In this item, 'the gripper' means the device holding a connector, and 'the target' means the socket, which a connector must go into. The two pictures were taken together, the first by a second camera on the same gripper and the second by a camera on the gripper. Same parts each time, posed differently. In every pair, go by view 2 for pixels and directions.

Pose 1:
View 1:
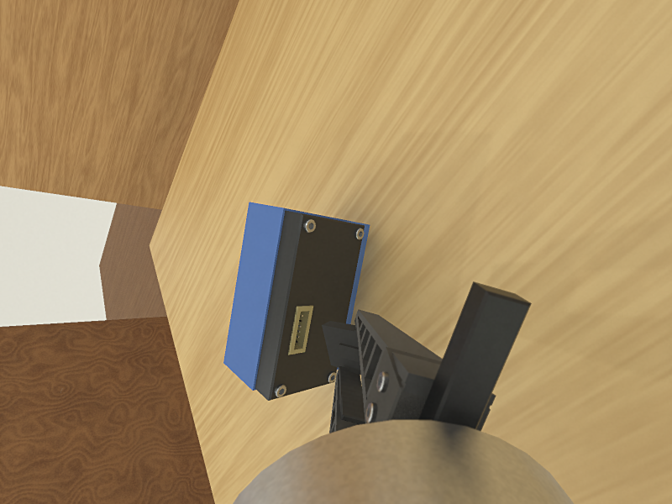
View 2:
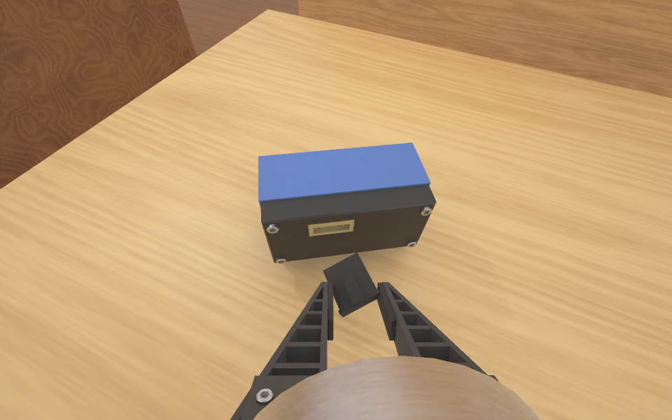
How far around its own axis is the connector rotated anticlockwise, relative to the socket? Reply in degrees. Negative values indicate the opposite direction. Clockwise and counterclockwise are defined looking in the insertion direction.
18

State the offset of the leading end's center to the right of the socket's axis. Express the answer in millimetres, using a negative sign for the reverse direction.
2.1

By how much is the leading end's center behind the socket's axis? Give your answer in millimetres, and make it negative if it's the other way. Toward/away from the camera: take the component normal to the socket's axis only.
-0.1
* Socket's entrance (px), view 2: (331, 229)

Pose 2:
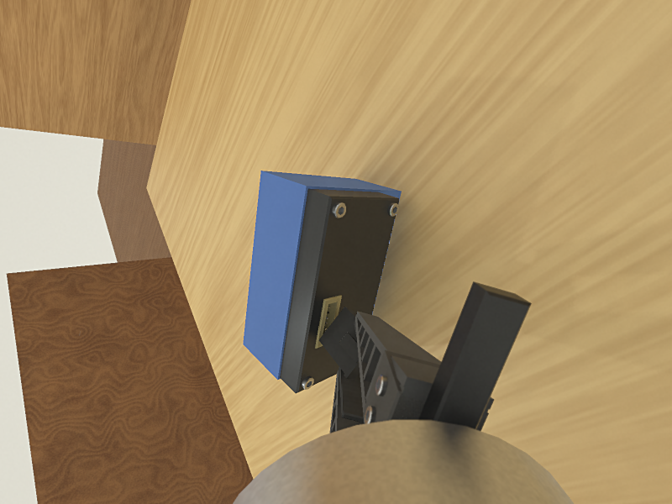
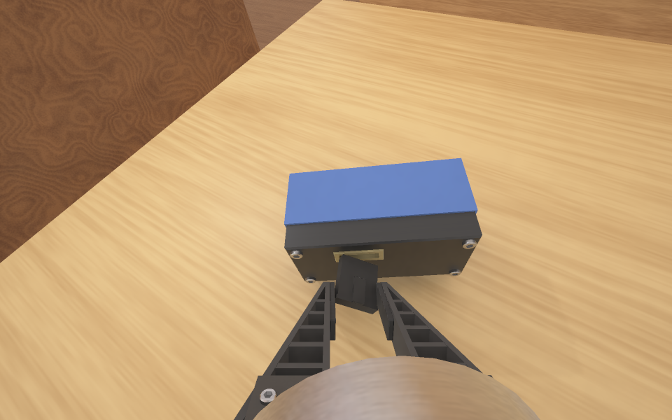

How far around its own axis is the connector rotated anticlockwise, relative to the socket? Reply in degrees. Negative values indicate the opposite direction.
-29

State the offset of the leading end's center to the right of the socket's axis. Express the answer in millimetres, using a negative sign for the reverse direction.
-0.4

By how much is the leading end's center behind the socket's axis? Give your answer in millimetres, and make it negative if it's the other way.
1.8
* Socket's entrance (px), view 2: (359, 256)

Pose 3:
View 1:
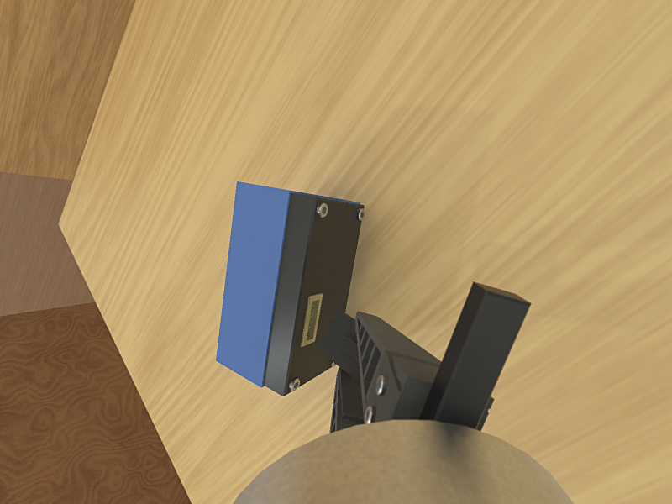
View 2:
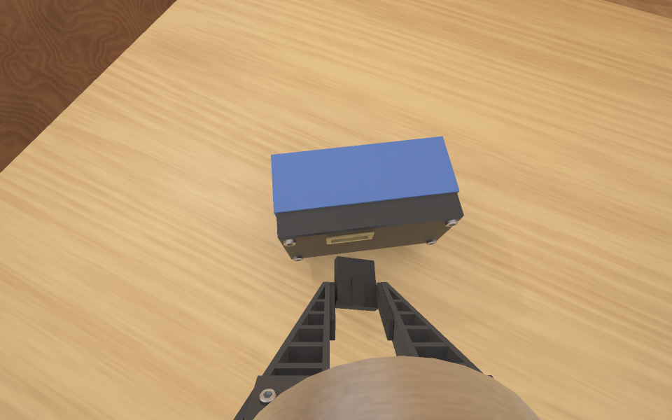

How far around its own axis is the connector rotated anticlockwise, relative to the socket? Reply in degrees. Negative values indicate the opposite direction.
-18

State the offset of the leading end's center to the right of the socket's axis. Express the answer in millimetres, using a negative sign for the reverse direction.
0.6

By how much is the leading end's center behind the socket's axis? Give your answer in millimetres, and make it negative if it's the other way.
-3.4
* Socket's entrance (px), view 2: (350, 239)

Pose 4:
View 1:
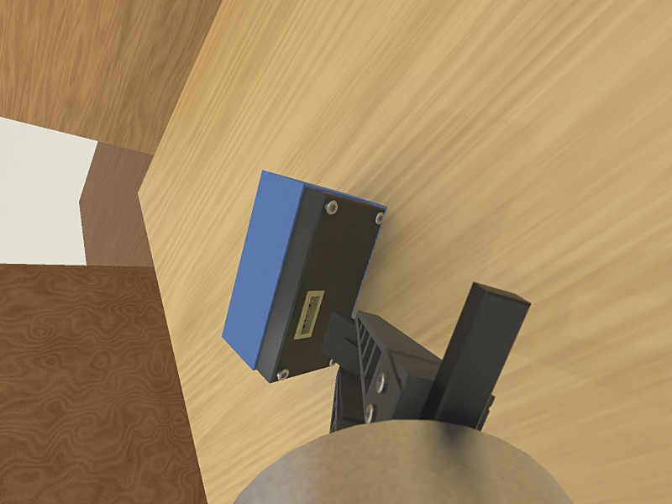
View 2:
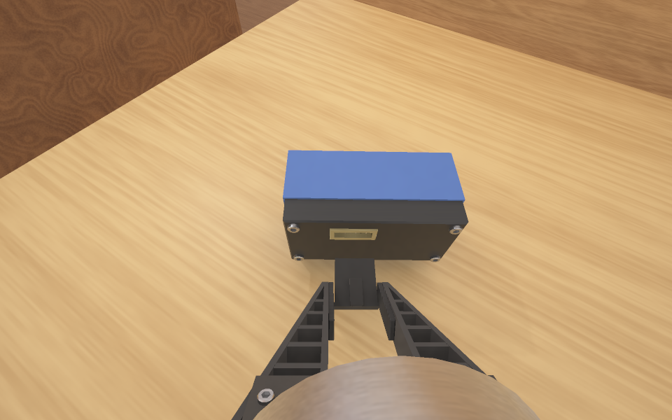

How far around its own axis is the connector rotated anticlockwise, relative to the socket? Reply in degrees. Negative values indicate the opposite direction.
0

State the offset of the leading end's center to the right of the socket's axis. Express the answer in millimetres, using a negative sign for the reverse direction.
0.0

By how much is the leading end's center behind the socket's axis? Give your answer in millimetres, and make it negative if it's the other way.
0.0
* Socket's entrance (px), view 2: (353, 235)
